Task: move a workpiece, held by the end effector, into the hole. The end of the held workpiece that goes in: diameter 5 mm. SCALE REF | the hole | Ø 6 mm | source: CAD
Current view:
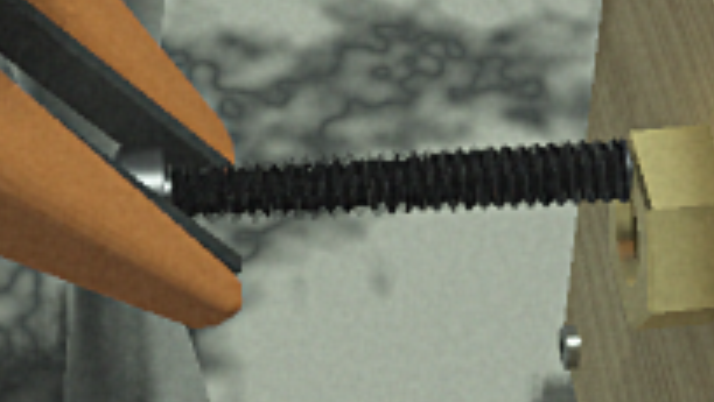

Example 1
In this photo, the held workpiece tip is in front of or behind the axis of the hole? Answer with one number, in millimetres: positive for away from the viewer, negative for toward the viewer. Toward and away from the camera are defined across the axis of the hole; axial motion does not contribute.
-4.5
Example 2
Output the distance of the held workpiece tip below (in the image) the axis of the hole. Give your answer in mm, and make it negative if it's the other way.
-4.7
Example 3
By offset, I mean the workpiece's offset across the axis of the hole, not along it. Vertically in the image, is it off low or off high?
High
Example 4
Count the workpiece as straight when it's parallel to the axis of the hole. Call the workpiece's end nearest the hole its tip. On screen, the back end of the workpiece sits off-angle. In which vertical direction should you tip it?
Down
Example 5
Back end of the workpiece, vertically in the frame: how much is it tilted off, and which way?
2°, up
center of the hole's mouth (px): x=626, y=233
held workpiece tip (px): x=627, y=170
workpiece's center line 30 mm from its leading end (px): x=222, y=192
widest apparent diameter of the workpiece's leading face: 65 px
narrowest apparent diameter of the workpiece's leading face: 13 px
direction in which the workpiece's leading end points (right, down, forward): [1.00, -0.05, 0.00]
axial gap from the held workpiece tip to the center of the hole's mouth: 0.5 mm
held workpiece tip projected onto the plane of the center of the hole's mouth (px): x=634, y=169
